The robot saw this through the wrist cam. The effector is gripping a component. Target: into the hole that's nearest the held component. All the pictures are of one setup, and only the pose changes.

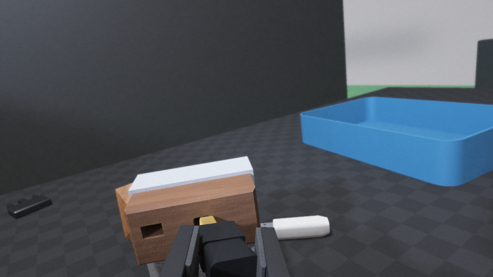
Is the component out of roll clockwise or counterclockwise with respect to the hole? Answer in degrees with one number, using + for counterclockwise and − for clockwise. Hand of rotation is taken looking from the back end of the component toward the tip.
-10.6
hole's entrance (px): (202, 222)

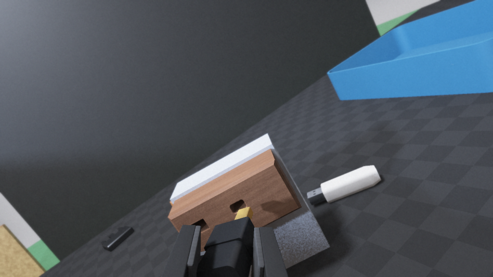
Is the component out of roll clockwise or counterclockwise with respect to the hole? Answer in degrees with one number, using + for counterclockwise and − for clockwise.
-3.7
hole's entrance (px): (238, 206)

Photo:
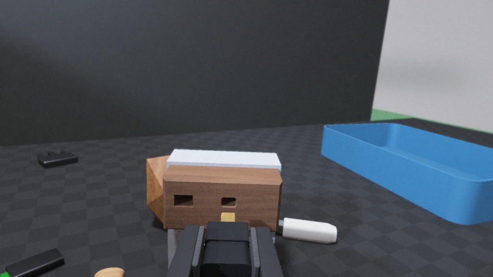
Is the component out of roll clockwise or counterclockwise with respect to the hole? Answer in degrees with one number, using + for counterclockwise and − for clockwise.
0.0
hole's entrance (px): (228, 202)

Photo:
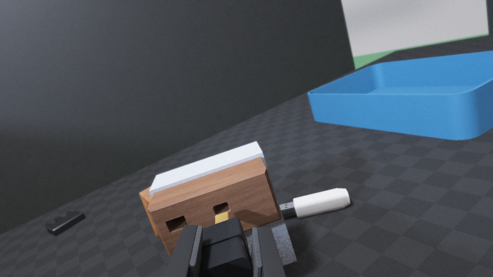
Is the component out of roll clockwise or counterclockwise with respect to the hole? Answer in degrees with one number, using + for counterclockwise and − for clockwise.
0.0
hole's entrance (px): (221, 208)

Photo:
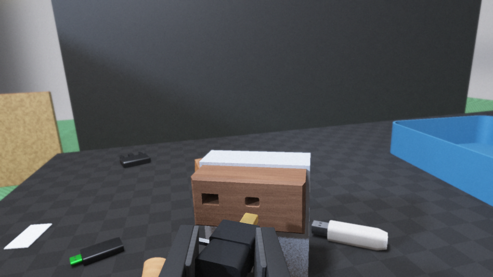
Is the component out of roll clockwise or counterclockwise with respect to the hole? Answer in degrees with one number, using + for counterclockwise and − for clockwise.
-2.8
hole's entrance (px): (252, 202)

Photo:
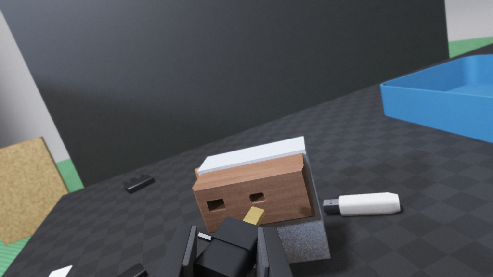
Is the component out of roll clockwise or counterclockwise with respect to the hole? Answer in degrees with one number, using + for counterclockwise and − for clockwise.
-18.6
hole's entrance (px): (257, 198)

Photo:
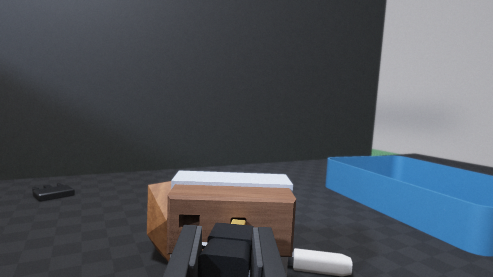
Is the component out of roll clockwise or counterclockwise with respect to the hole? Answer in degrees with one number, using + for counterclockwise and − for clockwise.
0.0
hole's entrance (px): (238, 222)

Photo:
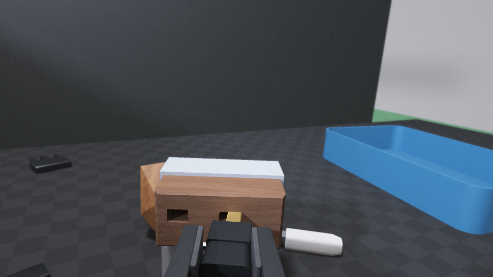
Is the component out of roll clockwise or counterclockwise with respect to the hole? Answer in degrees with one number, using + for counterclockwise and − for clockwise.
0.0
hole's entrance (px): (227, 217)
